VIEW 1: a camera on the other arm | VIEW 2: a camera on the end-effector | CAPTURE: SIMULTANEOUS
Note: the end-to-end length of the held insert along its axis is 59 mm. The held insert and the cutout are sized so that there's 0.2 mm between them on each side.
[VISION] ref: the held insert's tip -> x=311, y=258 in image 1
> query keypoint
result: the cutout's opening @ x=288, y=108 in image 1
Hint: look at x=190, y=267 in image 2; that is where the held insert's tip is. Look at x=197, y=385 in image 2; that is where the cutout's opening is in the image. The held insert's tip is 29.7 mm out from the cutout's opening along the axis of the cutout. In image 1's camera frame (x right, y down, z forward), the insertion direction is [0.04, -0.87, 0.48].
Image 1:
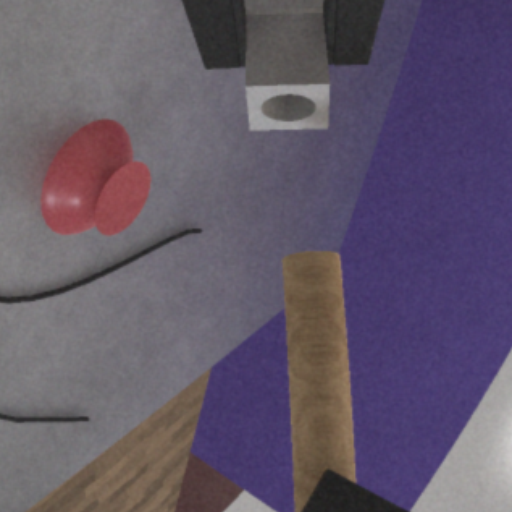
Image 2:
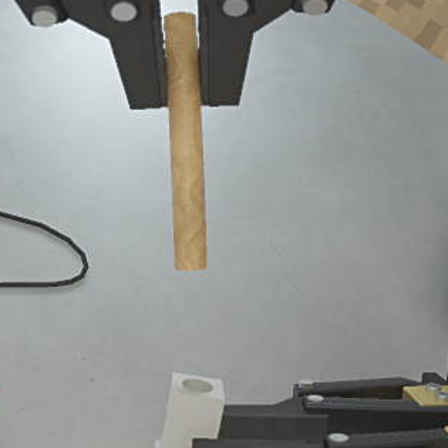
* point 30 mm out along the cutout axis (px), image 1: x=292, y=240
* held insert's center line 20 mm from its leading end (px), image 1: x=318, y=368
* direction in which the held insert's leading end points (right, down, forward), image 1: [-0.03, -0.95, 0.32]
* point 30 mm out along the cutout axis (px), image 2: x=218, y=268
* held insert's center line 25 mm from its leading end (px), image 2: x=187, y=161
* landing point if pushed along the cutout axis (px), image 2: x=171, y=385
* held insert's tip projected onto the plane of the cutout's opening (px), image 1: x=305, y=129
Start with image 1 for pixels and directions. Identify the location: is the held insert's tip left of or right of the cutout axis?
right
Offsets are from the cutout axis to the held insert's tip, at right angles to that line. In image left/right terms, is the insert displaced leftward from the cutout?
No
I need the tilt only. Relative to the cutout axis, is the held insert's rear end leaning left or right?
right
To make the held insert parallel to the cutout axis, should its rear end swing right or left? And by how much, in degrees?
3 degrees left
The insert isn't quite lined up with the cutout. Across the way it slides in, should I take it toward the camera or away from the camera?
toward
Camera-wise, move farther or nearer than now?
Nearer
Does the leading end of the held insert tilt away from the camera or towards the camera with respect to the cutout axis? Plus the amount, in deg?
11 degrees towards
